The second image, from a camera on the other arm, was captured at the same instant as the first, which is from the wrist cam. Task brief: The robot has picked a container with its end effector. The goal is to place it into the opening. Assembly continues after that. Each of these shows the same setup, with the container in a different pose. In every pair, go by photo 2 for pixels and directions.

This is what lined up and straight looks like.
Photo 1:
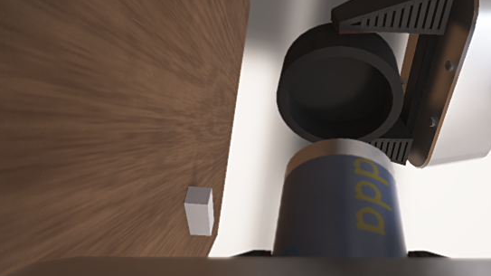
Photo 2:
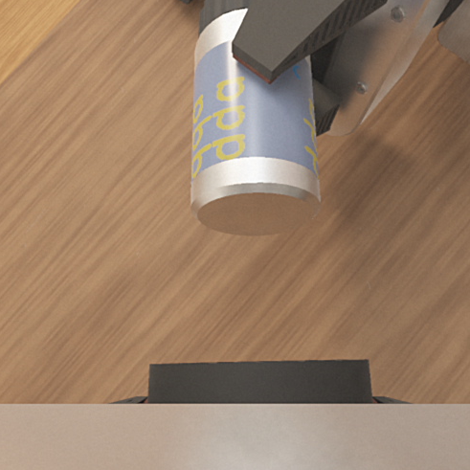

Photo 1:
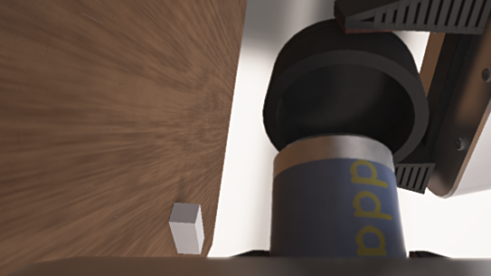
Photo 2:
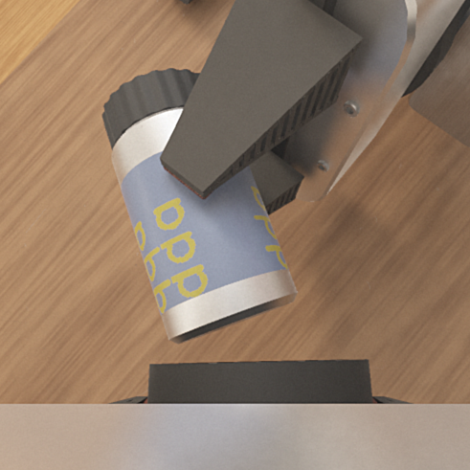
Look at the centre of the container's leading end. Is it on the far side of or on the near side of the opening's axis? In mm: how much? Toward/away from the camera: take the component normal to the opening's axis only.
far side, 4.0 mm
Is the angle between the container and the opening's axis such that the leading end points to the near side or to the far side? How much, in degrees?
far side, 5°
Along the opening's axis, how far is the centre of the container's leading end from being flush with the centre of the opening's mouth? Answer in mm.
11.2 mm

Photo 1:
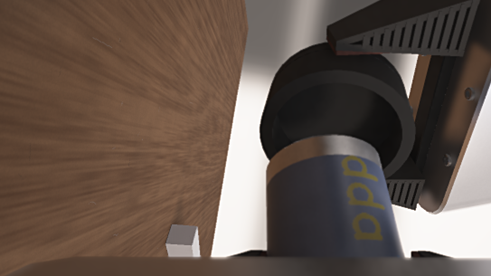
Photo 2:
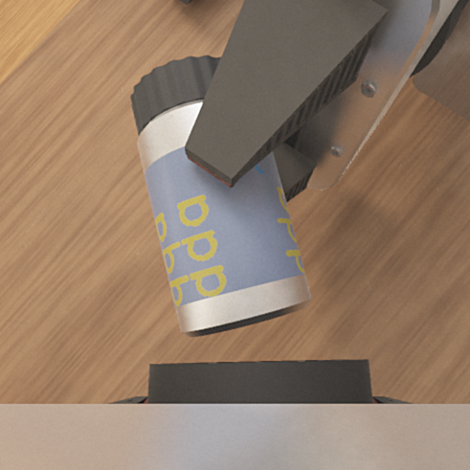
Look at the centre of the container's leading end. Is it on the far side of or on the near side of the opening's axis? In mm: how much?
far side, 4.8 mm
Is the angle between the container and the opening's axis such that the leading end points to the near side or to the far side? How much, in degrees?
far side, 10°
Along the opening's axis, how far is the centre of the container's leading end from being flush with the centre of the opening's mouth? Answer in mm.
11.8 mm

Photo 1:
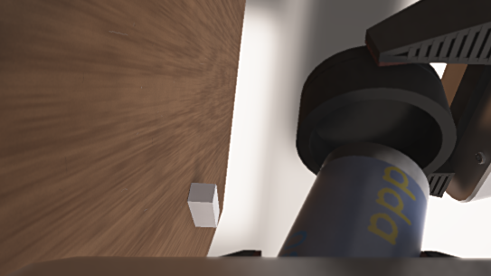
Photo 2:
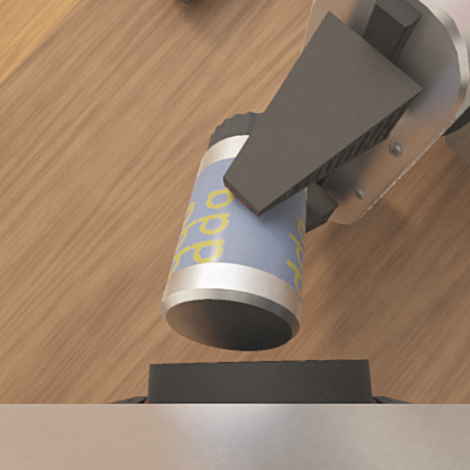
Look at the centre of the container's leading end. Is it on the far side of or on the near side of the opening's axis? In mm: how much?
near side, 0.3 mm
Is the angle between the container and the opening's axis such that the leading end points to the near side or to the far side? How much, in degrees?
near side, 18°
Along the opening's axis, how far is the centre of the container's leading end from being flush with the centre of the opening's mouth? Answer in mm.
9.1 mm

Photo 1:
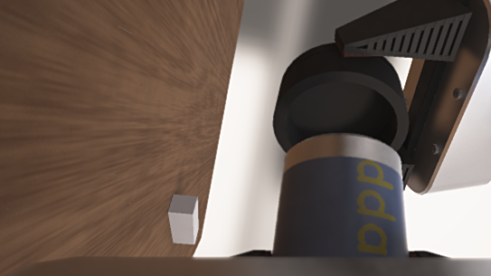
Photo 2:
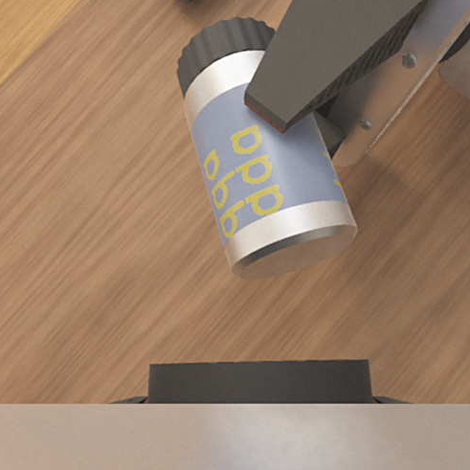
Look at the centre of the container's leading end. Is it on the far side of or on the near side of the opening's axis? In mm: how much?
far side, 1.8 mm
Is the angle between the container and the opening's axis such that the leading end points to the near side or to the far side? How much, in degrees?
far side, 2°
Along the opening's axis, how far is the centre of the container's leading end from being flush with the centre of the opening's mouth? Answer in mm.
29.5 mm
